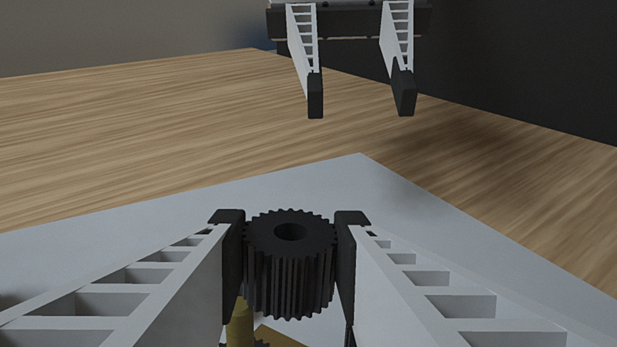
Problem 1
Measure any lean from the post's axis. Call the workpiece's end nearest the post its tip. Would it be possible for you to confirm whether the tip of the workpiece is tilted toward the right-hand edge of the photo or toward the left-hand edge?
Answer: It is tilted toward the left-hand edge.

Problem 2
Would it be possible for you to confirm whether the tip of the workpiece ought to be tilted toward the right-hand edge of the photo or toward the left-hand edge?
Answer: It ought to be tilted toward the right-hand edge.

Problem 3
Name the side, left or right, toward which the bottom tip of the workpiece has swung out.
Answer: left

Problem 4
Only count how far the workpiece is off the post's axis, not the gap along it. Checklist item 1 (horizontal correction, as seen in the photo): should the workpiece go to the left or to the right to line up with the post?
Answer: Left

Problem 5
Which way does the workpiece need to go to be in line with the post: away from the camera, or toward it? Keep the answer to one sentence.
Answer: It needs to go away from the camera.

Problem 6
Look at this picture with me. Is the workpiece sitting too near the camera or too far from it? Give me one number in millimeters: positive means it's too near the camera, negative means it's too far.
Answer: +6 mm

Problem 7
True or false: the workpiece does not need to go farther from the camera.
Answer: False

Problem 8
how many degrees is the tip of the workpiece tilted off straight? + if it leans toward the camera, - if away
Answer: +2°

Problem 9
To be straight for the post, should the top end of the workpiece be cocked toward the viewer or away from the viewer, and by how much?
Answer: Toward the viewer, 2°
